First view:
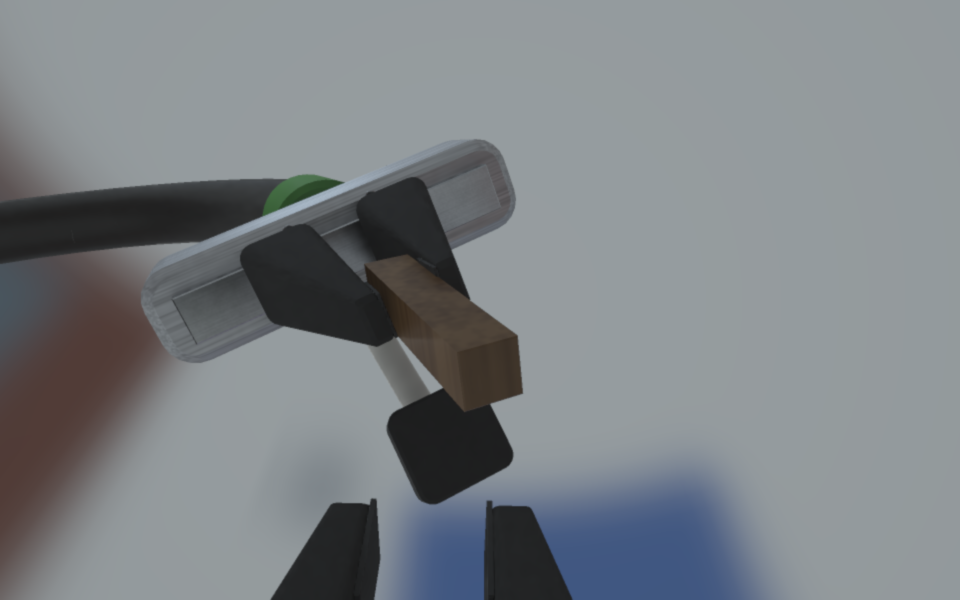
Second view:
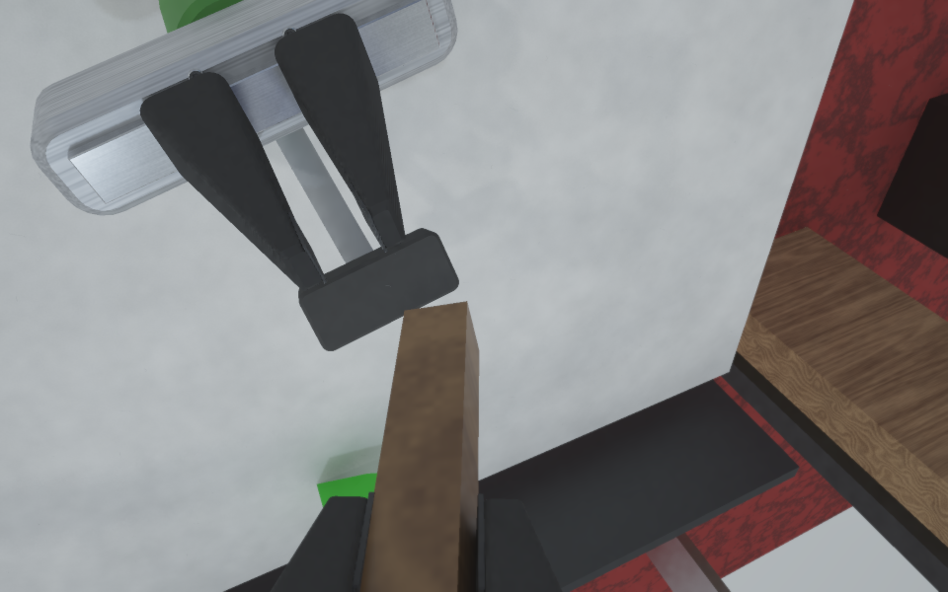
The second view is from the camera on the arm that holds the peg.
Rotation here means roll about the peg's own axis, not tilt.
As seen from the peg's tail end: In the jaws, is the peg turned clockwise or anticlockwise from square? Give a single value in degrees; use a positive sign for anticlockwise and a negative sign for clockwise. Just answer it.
13
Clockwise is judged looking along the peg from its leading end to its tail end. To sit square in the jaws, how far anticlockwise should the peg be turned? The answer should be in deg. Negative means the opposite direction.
13
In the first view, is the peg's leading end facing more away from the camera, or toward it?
toward
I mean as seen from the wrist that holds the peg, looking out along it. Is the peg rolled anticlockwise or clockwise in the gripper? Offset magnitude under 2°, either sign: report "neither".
anticlockwise
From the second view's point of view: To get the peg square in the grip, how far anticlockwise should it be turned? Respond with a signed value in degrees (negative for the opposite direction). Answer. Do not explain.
-13
